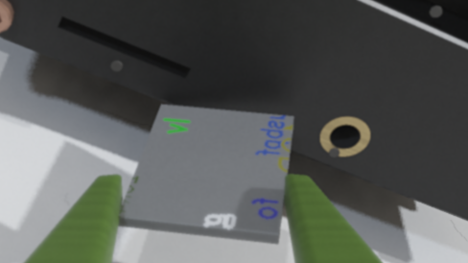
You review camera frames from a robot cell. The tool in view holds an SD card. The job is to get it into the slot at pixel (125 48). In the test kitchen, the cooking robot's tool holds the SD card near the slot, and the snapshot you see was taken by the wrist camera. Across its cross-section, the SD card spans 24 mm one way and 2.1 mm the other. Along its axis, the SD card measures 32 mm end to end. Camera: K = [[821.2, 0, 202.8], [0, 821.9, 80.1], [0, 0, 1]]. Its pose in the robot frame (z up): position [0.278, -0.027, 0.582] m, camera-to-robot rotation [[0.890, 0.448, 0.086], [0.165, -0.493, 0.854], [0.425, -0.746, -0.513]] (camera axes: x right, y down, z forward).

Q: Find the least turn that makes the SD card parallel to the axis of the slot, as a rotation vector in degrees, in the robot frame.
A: [0, 0, 9]
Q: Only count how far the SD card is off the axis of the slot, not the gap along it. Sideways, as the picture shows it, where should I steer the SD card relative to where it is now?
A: Further left
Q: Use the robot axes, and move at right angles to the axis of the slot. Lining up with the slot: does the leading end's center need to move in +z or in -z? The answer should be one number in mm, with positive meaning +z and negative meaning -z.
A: +3.3
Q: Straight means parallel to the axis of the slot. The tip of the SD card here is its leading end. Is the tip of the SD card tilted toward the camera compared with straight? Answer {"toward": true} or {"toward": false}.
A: {"toward": false}
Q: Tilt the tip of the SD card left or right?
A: Left
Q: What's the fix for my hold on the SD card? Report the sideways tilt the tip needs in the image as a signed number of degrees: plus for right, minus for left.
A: -8°
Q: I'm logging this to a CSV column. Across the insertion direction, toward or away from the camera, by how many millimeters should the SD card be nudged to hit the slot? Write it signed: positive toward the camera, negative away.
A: 10.4
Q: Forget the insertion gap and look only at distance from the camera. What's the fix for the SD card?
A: Move it toward the camera.
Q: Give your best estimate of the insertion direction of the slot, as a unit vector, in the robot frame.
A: [-0.16, 0.99, 0.00]
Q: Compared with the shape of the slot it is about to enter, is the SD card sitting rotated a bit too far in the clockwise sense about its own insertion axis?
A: No
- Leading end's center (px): [226, 114]
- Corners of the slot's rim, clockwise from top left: [62, 16], [191, 68], [185, 78], [57, 27]
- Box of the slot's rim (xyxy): [57, 16, 191, 78]
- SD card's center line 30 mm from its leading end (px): [199, 221]
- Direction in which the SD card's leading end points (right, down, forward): [0.16, -0.50, 0.85]
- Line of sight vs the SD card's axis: 33°
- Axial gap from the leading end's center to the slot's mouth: 2.7 mm
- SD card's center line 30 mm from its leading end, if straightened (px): [227, 233]
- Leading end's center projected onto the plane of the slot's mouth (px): [226, 105]
